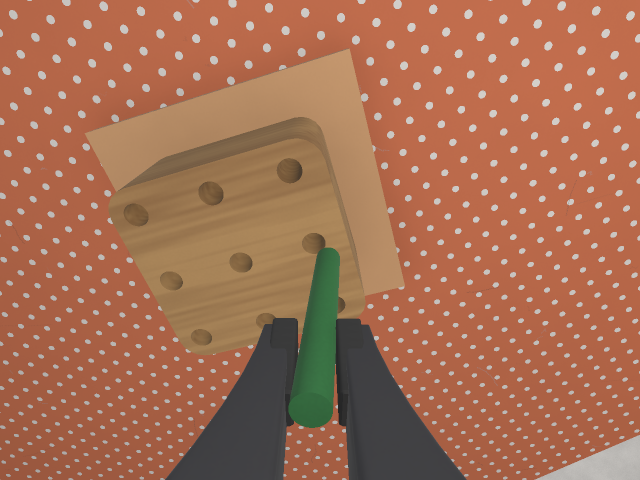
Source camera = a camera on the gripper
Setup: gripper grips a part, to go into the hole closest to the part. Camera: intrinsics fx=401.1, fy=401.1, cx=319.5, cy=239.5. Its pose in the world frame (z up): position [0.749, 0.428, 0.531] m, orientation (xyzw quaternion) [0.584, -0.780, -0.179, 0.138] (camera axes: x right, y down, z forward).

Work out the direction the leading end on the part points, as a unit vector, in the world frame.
[-0.11, -0.04, -0.99]
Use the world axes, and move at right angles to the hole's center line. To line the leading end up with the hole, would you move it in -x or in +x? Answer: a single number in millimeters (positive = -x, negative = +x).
-1.3
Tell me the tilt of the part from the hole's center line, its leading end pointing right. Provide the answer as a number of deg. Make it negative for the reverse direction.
+4
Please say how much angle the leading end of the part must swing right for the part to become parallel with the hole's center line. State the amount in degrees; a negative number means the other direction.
-4
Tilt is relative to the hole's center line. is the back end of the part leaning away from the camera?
no
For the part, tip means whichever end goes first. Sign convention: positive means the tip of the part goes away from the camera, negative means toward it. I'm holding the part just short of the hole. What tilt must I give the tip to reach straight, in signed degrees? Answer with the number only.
-6
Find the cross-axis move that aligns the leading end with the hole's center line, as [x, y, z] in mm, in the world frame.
[1.3, 4.8, 0.0]
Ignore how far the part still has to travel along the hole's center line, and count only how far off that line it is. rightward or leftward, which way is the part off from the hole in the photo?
rightward
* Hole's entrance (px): (313, 243)
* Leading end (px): (328, 258)
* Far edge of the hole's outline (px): (314, 253)
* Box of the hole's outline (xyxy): [302, 232, 325, 253]
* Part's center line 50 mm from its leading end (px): (317, 347)
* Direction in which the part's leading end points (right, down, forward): [0.06, -0.35, 0.94]
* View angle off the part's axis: 23 degrees
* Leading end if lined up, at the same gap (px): (313, 258)
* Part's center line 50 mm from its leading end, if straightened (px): (333, 365)
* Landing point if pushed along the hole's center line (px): (327, 243)
